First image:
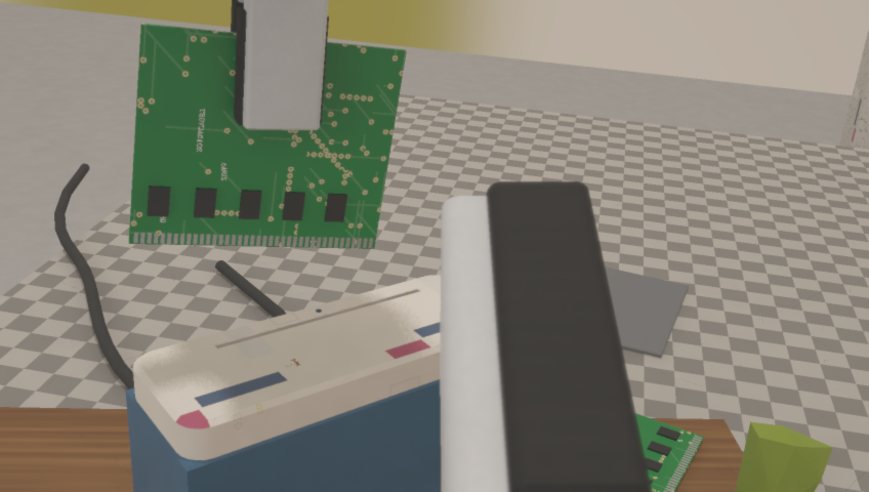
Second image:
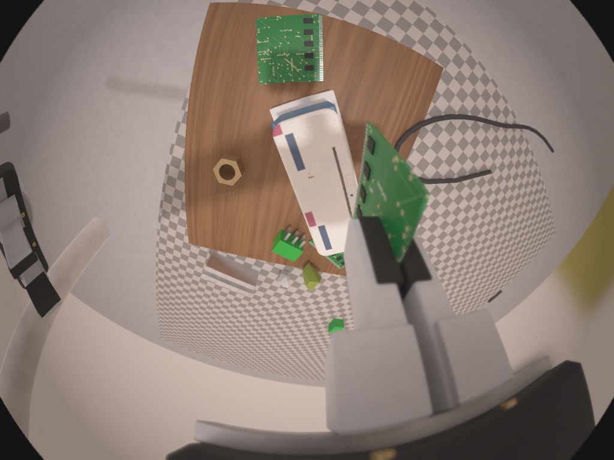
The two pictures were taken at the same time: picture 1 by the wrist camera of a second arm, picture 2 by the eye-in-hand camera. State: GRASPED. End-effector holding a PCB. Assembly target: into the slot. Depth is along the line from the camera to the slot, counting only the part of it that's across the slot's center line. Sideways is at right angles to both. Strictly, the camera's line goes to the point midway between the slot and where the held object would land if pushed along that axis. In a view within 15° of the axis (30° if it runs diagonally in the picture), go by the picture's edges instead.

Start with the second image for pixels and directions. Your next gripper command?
Tilt the PCB's back end 3° to the right and 6° toward the viewer, pivoting on its leading end. Turn it 18° anticlockwise, as seen from its back end. Shift the PCB 10.8 mm to the left and 20.0 mm away from the viewer. Then guide it straight in.
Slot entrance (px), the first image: (324, 316)
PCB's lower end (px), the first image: (256, 245)
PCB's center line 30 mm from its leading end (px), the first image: (266, 158)
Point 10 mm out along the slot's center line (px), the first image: (325, 290)
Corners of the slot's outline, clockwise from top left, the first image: (219, 344), (414, 289), (417, 291), (222, 346)
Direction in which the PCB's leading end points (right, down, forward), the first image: [-0.17, 0.91, 0.38]
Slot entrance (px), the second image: (346, 196)
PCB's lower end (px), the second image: (359, 185)
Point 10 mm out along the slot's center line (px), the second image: (348, 202)
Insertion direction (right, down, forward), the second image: [0.00, -0.60, 0.80]
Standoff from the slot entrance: 28.0 mm
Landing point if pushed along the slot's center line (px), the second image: (351, 168)
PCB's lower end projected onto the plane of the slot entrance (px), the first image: (257, 321)
